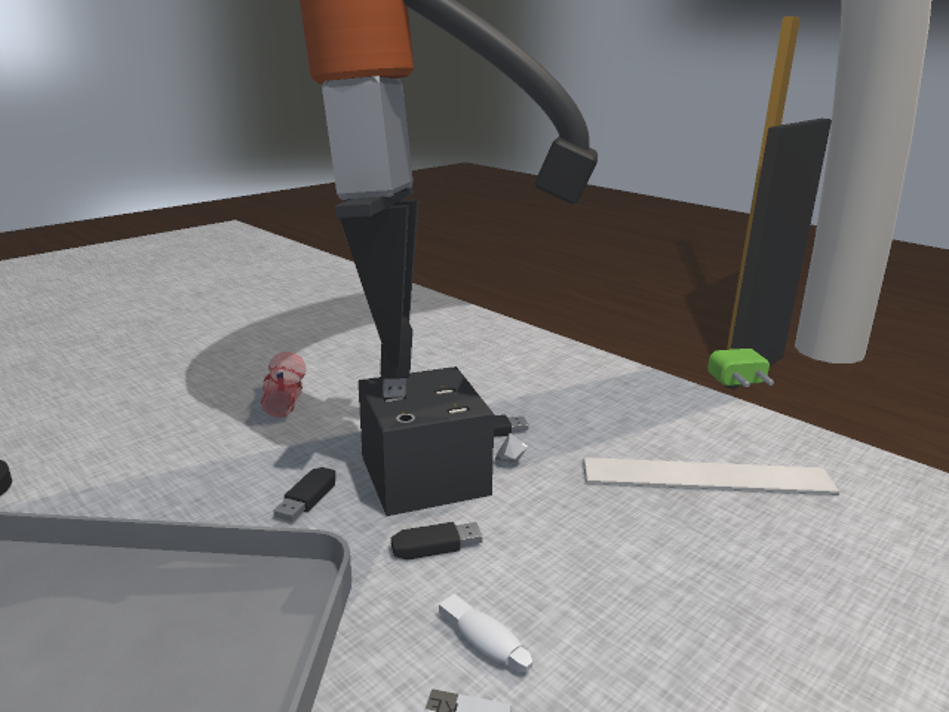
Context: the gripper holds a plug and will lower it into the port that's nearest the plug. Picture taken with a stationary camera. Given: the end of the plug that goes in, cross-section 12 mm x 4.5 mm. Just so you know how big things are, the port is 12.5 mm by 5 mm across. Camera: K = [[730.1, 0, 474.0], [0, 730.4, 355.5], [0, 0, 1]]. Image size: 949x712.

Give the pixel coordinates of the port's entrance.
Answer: (394, 398)
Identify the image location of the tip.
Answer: (393, 395)
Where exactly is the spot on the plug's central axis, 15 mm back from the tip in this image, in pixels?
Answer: (395, 370)
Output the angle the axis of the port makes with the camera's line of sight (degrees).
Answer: 62.7 degrees
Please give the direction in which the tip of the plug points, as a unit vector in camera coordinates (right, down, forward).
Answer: [-0.09, 0.93, 0.35]
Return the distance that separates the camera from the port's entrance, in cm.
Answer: 40.9 cm
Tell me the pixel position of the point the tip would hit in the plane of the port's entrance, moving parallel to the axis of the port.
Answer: (393, 396)
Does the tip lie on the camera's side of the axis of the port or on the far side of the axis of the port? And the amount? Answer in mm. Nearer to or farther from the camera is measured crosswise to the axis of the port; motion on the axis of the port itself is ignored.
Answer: far side, 2 mm
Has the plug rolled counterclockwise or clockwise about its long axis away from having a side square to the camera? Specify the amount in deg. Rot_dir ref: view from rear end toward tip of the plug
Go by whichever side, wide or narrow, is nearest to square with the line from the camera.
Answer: Unclear from this view: probably between 1.0 degrees counterclockwise and 33.0 degrees counterclockwise. A closer look or another angle would help.
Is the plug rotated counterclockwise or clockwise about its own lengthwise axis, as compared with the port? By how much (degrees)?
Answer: Can't tell exactly from this view: somewhere between 13.0 degrees clockwise and 19.0 degrees counterclockwise. A closer look or another angle would help.
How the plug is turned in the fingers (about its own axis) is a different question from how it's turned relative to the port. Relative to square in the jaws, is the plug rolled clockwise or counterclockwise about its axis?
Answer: counterclockwise
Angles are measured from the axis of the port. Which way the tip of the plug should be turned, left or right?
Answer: It should be turned to the right.
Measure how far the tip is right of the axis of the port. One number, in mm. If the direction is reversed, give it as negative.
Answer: 0
